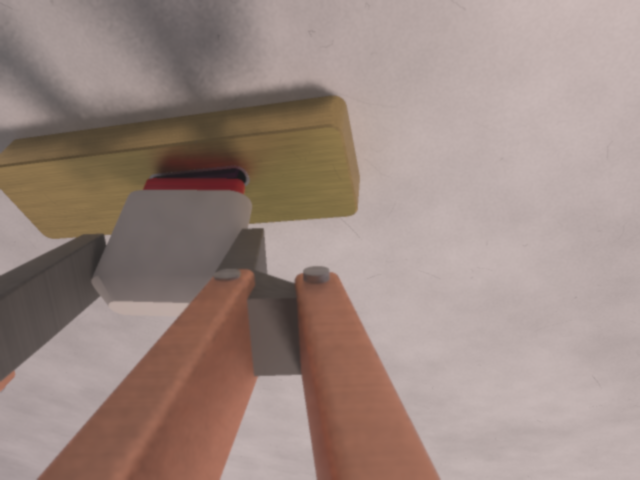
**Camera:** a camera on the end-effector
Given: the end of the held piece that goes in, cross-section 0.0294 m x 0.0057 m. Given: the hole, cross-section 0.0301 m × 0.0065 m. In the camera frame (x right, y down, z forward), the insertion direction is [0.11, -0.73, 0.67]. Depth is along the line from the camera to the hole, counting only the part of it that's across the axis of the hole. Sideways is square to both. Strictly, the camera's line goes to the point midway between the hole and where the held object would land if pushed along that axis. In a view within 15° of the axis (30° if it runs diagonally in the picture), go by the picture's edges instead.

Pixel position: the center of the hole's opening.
[198, 180]

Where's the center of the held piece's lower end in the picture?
[195, 185]

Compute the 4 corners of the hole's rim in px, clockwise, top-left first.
[148, 177], [241, 166], [249, 184], [158, 193]

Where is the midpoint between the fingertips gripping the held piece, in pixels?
[176, 257]

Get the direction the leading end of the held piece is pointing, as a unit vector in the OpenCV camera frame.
[0.05, -0.78, 0.62]

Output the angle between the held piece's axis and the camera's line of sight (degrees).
48°

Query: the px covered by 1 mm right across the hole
3.5

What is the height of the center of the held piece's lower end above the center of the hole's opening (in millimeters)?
2.1 mm

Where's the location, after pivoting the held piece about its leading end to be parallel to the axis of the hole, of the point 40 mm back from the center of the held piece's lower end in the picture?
[145, 295]

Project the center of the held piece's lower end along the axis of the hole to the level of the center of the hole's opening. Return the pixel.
[197, 180]

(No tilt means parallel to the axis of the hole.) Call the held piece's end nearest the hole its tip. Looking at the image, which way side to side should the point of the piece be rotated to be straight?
Right

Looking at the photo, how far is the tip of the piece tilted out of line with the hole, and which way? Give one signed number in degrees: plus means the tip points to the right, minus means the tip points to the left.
-5°

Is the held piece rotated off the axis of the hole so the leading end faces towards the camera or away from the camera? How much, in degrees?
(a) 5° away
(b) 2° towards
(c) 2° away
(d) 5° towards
b

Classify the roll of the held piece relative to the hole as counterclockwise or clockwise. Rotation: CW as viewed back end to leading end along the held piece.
clockwise

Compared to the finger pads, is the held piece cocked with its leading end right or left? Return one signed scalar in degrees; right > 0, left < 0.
4
